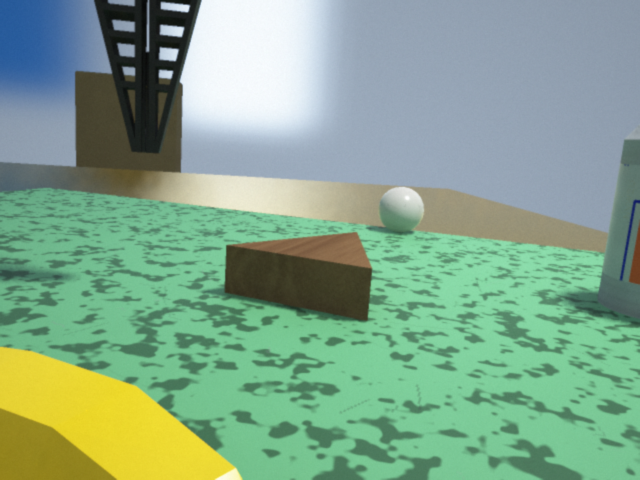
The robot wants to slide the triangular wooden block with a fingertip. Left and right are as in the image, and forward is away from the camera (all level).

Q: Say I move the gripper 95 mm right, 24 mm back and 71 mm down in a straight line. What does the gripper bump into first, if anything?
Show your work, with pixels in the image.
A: Path of the gripper's tip: (146, 152) to (354, 341)
Height above the table: 59 mm to -12 mm
After 64 mm, a finger hits the triangular wooden block at (251, 247).
Answer: The triangular wooden block
